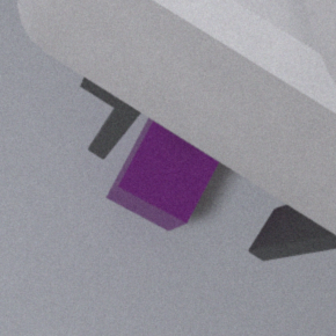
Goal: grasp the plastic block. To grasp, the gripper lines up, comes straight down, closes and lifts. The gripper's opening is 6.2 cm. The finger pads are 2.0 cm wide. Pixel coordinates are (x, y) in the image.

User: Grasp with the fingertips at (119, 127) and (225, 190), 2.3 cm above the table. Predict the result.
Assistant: It's held firmly, and lifts cleanly.
